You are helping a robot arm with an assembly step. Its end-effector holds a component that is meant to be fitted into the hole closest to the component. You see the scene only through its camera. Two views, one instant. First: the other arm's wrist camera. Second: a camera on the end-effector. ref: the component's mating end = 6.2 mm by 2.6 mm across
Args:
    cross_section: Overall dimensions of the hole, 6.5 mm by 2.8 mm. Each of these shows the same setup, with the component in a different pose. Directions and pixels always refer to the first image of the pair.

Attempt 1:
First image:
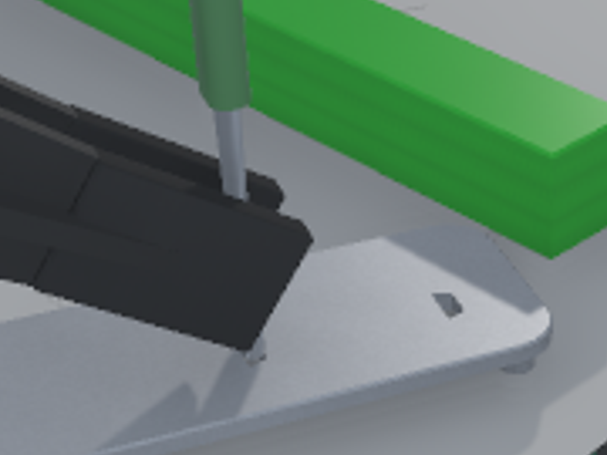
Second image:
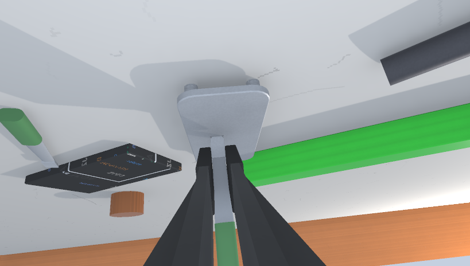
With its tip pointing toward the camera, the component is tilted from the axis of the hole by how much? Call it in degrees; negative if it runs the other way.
0
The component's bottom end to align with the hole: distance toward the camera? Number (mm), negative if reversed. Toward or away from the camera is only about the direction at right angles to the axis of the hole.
0
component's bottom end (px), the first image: (251, 350)
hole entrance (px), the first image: (251, 351)

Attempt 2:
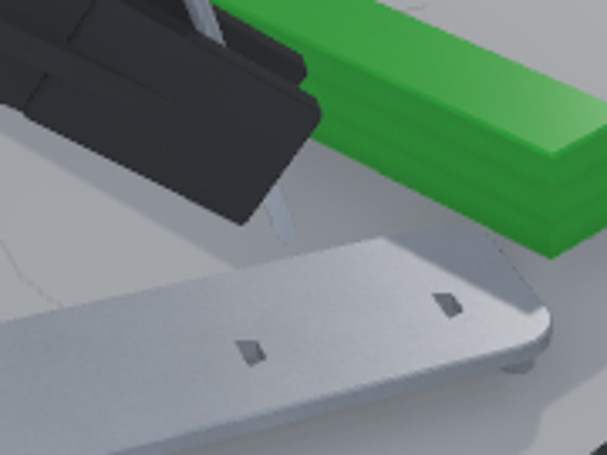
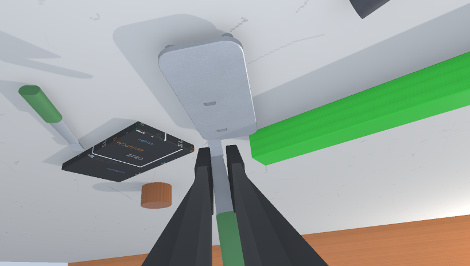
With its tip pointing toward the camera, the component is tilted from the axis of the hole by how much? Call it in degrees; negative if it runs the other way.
+4
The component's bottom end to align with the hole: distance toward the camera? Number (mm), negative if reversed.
+1
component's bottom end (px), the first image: (288, 235)
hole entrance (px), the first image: (251, 351)

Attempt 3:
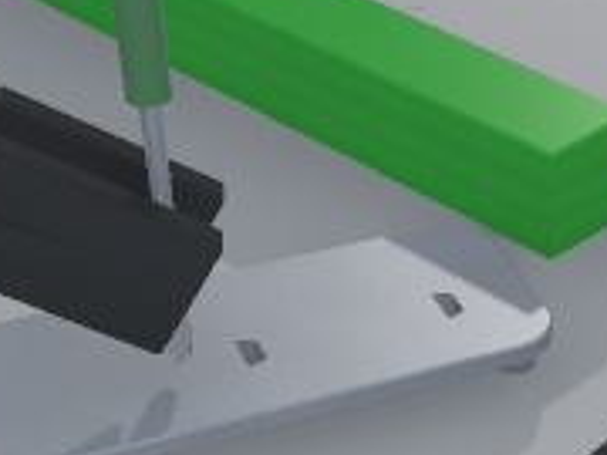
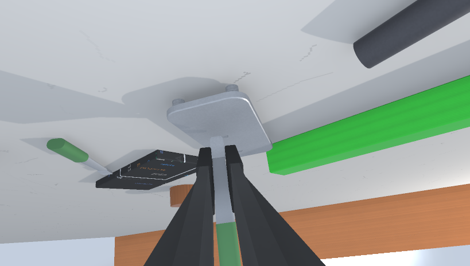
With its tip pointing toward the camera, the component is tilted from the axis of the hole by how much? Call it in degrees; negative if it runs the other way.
0
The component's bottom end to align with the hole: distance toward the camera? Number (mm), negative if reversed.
-2
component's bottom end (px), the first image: (182, 352)
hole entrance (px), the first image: (251, 351)
